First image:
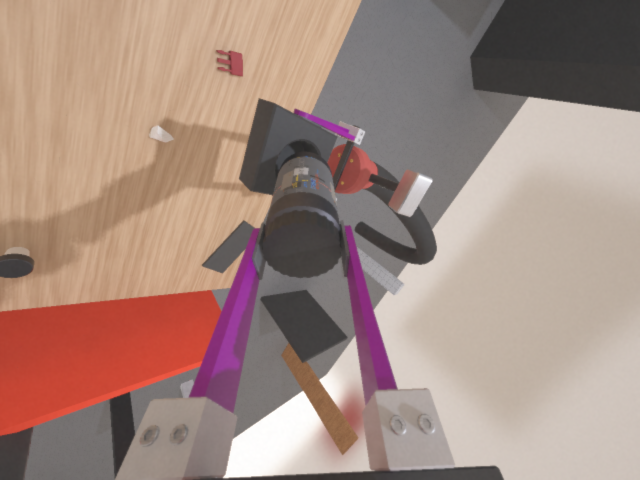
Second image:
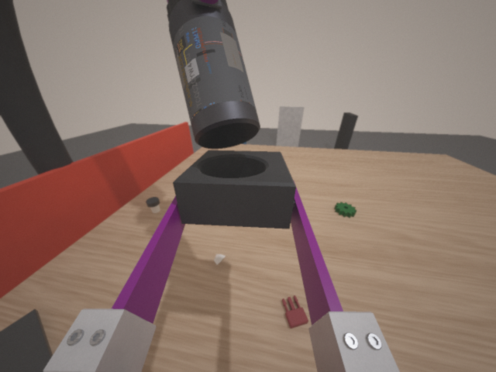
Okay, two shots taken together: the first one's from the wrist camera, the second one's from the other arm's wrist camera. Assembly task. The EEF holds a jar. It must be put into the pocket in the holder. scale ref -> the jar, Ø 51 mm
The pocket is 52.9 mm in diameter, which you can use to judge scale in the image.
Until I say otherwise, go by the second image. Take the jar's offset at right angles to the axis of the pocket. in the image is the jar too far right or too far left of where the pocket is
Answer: too far left
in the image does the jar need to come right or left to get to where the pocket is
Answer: right
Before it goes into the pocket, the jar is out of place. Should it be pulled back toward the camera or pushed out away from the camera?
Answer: Pulled back
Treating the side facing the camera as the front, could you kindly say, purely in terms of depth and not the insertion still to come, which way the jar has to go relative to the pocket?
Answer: Toward the front
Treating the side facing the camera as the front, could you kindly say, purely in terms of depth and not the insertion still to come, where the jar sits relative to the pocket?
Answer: Behind it
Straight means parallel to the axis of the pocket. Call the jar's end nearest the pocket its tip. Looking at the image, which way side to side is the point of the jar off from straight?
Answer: Right
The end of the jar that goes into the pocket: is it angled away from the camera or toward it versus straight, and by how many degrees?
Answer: Toward the camera, 31°
